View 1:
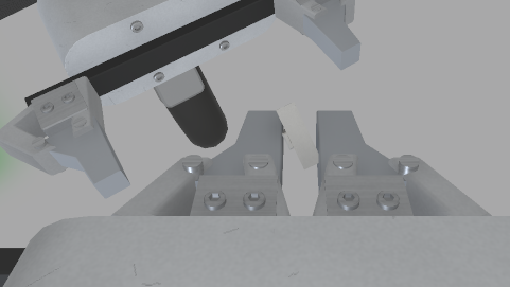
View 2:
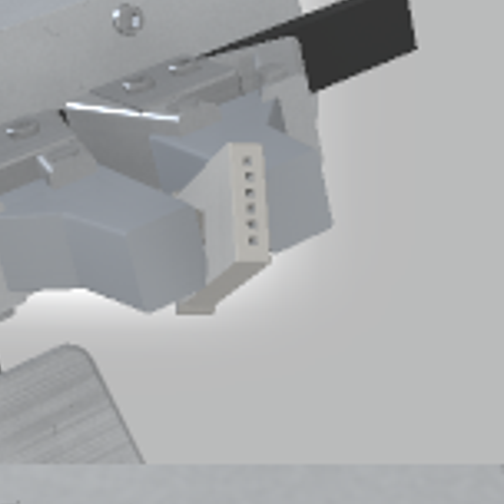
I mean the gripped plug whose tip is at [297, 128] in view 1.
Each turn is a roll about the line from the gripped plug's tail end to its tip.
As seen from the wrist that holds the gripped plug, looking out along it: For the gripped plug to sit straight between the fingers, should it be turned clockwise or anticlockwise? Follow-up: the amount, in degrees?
25° clockwise
